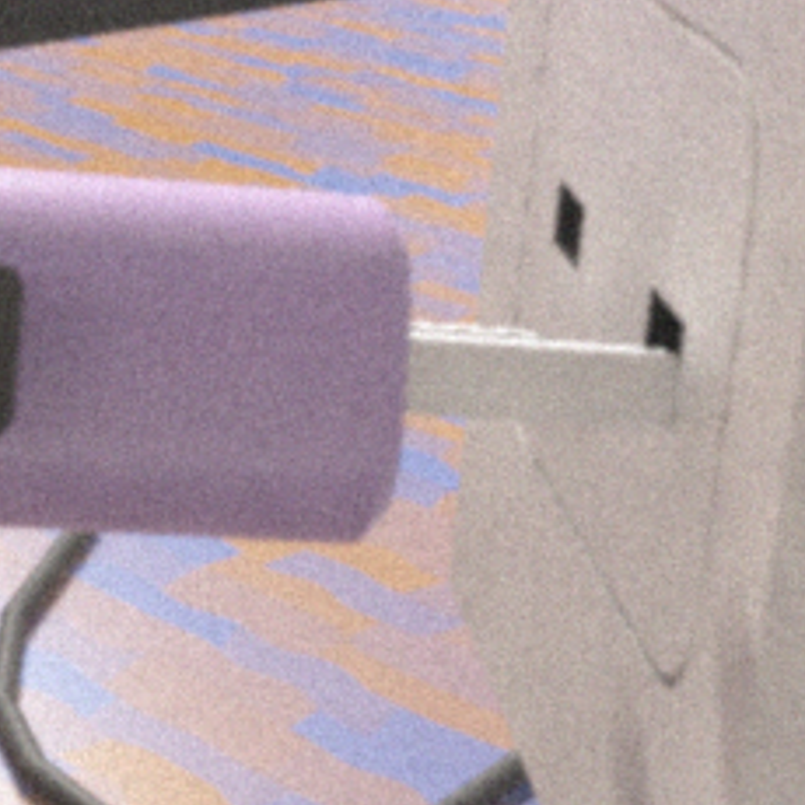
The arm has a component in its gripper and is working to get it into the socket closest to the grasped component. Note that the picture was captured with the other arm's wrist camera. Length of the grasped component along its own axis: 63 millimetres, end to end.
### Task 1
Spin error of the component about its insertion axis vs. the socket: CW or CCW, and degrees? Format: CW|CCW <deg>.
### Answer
CCW 17.9
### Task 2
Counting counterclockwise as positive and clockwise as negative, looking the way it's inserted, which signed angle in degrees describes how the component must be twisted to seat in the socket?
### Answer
-17.9°
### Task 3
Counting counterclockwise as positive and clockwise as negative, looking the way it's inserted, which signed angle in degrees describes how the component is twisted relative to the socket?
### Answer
17.9°
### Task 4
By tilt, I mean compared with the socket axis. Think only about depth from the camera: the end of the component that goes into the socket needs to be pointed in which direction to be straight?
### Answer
Toward the camera
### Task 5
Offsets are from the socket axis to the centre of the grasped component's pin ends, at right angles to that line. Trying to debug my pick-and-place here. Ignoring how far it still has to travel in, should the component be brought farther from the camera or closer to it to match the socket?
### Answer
Farther
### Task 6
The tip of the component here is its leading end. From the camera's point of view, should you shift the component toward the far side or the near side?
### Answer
The far side
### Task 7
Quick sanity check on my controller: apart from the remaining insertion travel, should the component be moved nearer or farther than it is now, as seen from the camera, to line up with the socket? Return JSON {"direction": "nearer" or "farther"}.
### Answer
{"direction": "farther"}
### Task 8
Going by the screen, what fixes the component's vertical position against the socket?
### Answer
Bring it higher
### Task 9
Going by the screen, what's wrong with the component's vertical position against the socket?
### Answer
It's low
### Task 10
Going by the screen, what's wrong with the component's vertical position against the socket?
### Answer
It's low
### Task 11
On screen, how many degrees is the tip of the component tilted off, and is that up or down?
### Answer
2.1°, down
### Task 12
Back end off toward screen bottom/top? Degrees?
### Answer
Toward screen top, 2.1°
